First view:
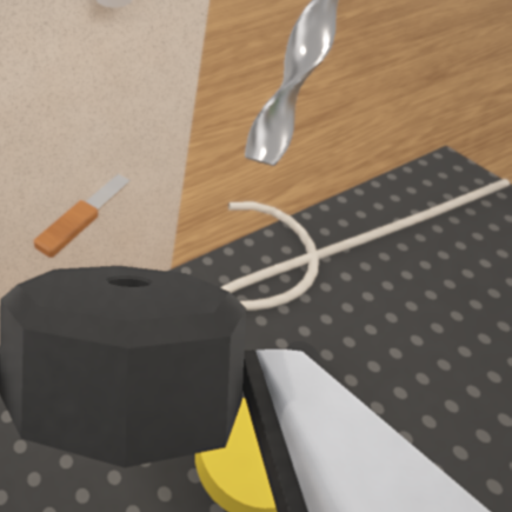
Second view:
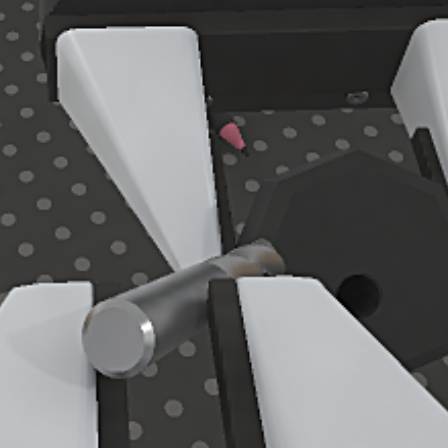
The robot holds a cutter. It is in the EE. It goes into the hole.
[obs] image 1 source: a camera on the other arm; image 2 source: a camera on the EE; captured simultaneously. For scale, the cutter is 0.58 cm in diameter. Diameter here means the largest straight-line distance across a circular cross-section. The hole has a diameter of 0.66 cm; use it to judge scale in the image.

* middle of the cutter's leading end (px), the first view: [259, 161]
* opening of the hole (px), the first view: [129, 281]
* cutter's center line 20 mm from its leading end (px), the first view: [315, 28]
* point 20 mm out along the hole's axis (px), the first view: [132, 154]
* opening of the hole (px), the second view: [359, 297]
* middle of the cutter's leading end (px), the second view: [269, 258]
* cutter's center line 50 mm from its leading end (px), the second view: [165, 313]
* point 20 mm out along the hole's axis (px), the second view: [400, 316]
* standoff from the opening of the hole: 20 mm
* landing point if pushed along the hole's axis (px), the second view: [246, 247]
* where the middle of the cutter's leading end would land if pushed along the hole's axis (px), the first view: [253, 297]
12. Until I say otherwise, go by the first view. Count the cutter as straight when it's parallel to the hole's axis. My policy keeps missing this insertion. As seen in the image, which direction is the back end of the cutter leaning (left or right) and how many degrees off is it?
Right, 20.2 degrees
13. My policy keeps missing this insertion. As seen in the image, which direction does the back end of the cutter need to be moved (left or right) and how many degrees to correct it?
Left, 20.2 degrees
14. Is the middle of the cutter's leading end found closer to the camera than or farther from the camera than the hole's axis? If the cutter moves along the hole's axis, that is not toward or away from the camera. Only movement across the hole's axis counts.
closer
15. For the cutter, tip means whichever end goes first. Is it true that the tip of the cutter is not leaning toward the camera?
No
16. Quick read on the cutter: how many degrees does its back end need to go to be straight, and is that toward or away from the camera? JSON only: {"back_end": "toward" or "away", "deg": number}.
{"back_end": "toward", "deg": 4.7}
